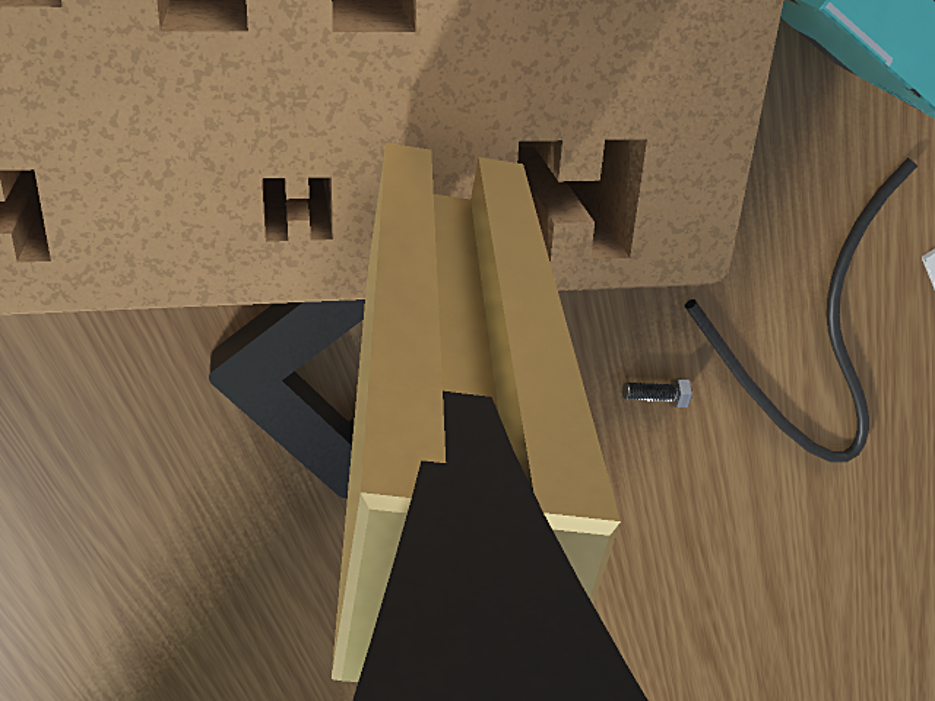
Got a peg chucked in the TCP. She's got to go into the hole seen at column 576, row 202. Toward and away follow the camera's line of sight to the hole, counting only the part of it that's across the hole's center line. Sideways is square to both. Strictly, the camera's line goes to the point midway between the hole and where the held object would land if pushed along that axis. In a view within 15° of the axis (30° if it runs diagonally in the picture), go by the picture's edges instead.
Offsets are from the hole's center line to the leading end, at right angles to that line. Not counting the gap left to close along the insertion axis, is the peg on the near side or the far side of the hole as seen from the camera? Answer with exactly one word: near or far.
near
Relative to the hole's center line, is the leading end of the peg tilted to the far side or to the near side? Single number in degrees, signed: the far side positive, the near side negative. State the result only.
+4
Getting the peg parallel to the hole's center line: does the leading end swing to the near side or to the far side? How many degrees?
4° to the near side
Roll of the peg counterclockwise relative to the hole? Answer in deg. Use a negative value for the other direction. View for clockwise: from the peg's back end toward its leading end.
-7
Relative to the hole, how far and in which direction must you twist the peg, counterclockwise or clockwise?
Twist it 7° counterclockwise.
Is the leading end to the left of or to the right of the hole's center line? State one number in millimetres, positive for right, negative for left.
-27.9
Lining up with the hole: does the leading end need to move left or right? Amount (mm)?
27.9 mm right
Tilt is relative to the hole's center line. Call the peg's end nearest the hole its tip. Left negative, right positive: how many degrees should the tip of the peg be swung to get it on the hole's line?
-6°
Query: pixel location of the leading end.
(443, 215)
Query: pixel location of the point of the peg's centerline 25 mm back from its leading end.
(446, 263)
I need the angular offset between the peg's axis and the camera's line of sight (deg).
23
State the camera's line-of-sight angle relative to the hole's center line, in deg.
28
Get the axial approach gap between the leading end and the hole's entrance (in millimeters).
6.8
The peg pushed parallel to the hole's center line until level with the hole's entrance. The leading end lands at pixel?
(438, 203)
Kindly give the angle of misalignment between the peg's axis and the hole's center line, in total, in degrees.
8
